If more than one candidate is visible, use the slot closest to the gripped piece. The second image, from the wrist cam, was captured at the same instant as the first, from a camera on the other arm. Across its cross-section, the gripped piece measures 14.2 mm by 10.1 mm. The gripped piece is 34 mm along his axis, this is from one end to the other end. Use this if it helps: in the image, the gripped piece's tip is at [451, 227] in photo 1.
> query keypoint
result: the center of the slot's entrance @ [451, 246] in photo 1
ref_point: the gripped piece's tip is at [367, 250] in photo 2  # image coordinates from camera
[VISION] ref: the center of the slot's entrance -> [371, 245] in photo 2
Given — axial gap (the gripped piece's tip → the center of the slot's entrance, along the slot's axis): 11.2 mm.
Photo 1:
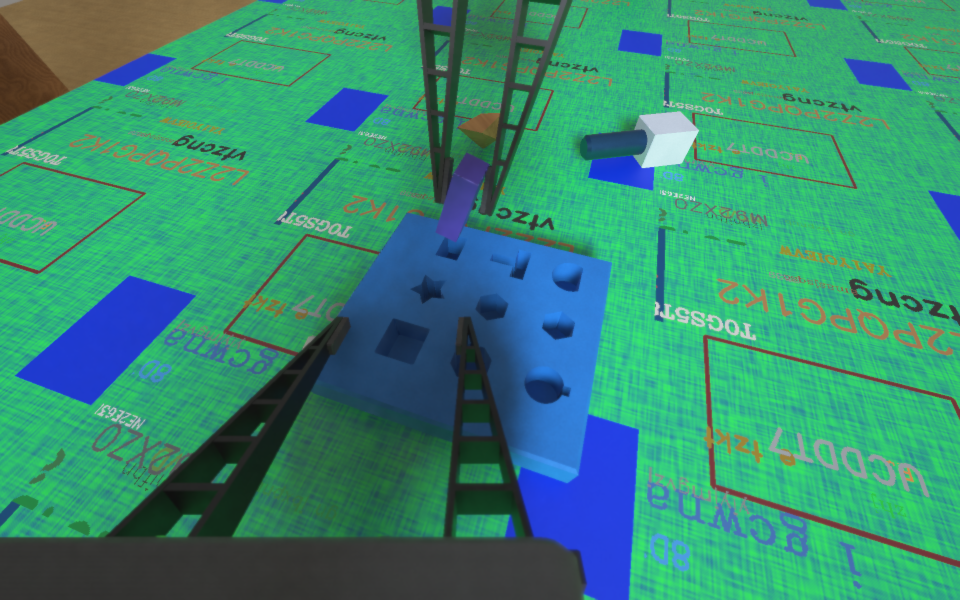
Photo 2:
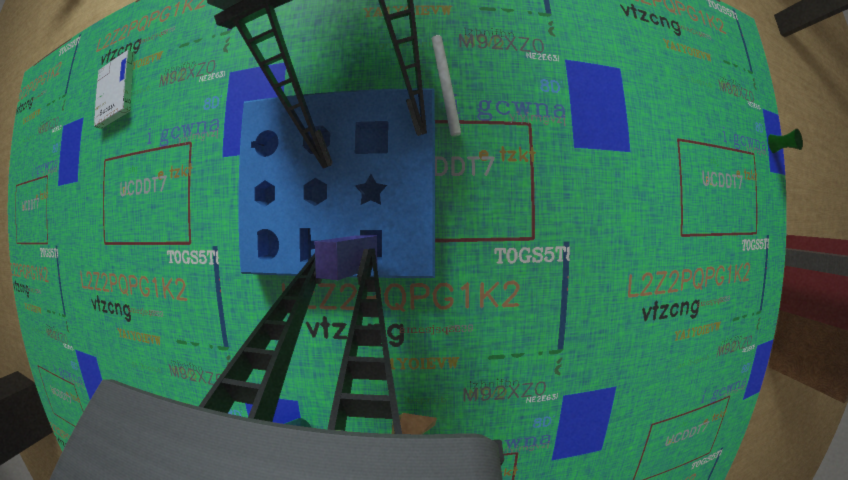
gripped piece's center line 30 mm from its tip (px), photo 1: [469, 177]
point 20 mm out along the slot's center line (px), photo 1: [448, 214]
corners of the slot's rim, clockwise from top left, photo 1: [446, 233], [467, 238], [456, 260], [435, 255]
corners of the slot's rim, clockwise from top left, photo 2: [359, 230], [381, 230], [382, 260], [360, 260]
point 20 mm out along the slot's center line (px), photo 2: [364, 249]
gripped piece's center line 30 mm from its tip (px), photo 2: [332, 259]
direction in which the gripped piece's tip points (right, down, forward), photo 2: [0.30, -0.06, 0.95]
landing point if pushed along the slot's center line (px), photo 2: [371, 248]
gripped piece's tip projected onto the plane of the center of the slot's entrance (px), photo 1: [452, 244]

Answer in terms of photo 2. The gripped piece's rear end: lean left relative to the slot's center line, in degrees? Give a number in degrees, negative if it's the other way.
18

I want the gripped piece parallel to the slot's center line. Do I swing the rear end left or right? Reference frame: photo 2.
right

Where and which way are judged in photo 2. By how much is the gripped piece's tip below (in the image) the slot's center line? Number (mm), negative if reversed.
1.5

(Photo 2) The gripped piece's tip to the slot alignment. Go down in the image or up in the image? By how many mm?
up, 1.5 mm

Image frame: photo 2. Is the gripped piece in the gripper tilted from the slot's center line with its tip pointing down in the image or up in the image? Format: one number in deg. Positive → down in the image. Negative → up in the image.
0

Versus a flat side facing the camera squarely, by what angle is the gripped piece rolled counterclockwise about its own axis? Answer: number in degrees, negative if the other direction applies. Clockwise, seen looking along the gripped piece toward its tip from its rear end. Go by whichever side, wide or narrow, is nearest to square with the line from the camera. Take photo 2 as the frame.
-14

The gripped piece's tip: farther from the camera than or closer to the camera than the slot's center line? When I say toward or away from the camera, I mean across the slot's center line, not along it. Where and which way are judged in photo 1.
farther

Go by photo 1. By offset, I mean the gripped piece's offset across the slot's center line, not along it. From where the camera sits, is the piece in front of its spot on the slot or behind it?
behind
